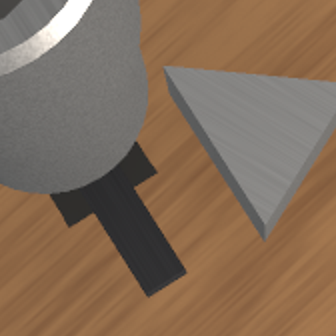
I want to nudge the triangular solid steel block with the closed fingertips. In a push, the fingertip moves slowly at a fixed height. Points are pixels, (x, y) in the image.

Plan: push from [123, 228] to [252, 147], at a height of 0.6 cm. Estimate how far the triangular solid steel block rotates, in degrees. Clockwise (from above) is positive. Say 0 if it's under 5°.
0
